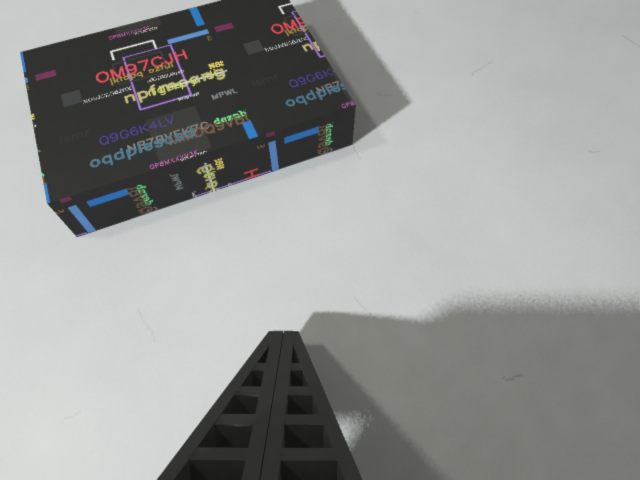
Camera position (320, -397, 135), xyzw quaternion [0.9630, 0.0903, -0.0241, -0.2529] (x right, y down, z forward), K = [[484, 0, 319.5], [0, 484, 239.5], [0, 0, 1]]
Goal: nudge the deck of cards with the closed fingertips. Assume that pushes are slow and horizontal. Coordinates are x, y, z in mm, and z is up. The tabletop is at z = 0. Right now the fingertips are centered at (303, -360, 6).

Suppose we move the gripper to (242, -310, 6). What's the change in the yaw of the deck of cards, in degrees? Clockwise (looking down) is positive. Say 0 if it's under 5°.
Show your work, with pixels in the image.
The push goes from (284, 347) to (140, 168).
In the image, it goes mostly up.
The center of mass is at (188, 99). Projected to the push's height, it's at (190, 105).
The push's line passes left of the center of mass.
Pushing up, left of the center of mass, turns it clockwise.
Answer: 15
